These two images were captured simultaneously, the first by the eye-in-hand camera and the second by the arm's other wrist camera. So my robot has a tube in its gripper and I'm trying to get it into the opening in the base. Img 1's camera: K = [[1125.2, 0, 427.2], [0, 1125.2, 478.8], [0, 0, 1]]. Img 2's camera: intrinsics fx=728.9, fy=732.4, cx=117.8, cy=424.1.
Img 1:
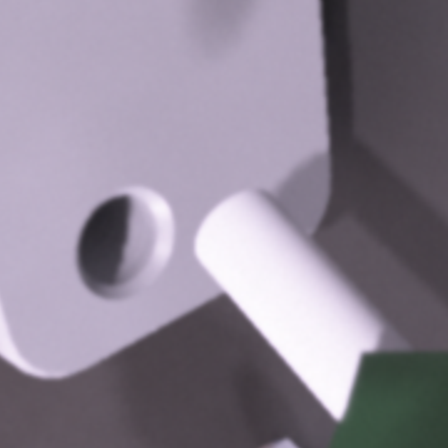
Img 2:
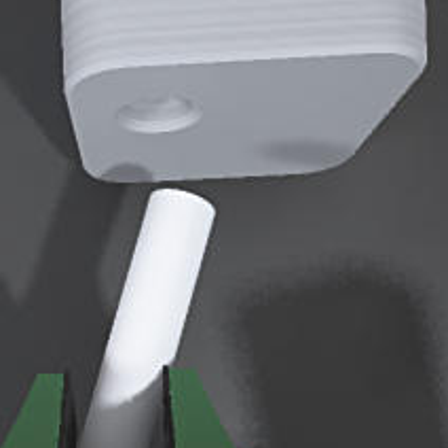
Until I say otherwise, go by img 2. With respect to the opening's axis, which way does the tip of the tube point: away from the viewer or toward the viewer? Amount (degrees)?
8 deg away
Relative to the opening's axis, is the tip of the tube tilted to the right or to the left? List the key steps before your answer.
Tip at (182, 205)
30 mm back along its center line: (140, 354)
If it were straight, that would be at (188, 362)
The difference has a component of 47.2 px to the left
At about 5.23 px/mm, that's 47.2 / 5.23 = 9.0 mm
Its rear end leans asin(9.0 / 30) = 17° that way, so its tip points to the right
=> Right
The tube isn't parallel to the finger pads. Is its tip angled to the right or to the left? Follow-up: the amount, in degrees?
18 deg right
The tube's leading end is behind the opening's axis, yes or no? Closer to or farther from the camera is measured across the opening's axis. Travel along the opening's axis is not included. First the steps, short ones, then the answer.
Img 2: tip at (182, 205), opening at (158, 115)
Img 1: tip at (237, 228), opening at (126, 244)
Let g be the gap along the axis, d the offset away from img 2's camera, and s the offset to the right in img 2
s ≈ 3.8 mm
In img 2 it looks 16.1 mm out along the axis: 0.93 g + 0.36 d - 0.01 s = 16.1
In img 1 it looks -9.1 mm across the axis (down is positive): -0.77 d - 0.63 s = -9.1
Solving: g = 14.0 mm, d = 8.7 mm
=> Yes
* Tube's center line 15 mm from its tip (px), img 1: (304, 304)
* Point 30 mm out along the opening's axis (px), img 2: (164, 283)
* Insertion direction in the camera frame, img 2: [-0.04, -1.00, -0.03]
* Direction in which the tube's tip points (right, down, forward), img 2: [0.27, -0.96, 0.09]
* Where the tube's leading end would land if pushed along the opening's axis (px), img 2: (179, 131)
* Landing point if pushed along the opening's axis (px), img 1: (169, 193)
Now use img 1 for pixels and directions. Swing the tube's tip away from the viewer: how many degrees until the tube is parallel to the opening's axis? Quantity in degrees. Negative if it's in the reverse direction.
8
